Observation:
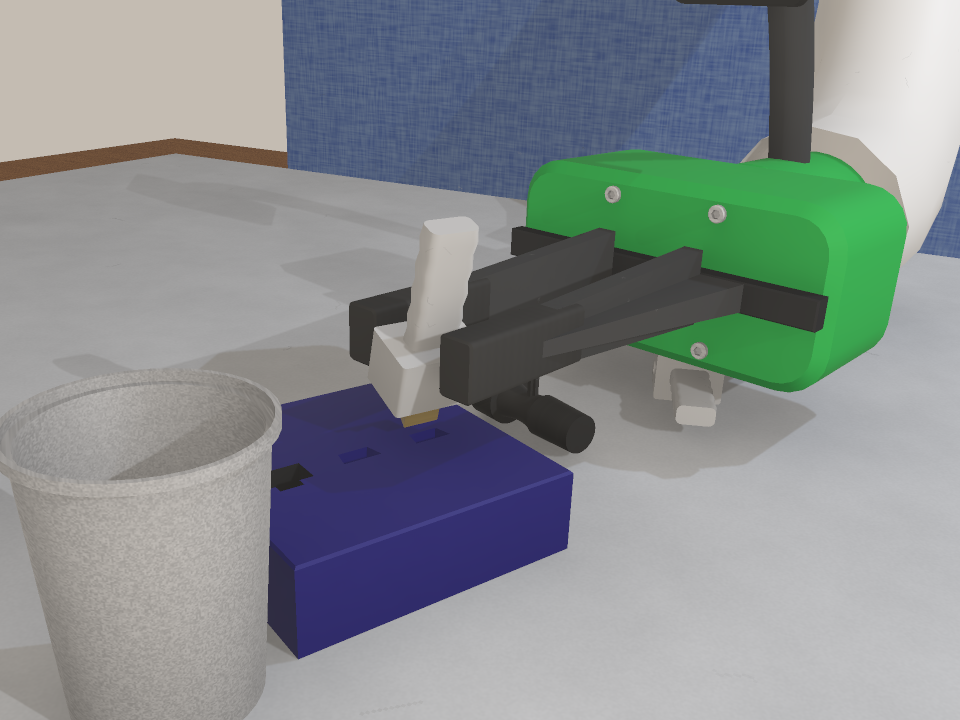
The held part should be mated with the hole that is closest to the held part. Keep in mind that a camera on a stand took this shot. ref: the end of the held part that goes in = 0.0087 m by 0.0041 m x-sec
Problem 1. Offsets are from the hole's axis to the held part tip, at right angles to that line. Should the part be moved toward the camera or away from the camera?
toward the camera
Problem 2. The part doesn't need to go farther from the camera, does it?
No, it doesn't.
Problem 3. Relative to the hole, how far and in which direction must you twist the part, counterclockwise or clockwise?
Twist it 5° counterclockwise.
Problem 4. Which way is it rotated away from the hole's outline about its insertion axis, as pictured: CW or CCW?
CW
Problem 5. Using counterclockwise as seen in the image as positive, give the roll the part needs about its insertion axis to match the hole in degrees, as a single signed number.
5
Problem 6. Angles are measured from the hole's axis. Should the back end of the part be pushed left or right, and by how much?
Left, 7°
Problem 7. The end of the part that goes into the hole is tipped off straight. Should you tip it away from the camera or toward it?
toward
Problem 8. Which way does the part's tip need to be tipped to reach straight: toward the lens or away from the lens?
Toward the lens, by 16°.
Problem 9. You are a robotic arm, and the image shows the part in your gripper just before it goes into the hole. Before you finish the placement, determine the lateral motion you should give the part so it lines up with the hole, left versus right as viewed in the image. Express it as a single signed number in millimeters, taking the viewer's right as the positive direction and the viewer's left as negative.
+2.7 mm
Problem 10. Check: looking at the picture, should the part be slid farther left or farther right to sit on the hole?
Farther right
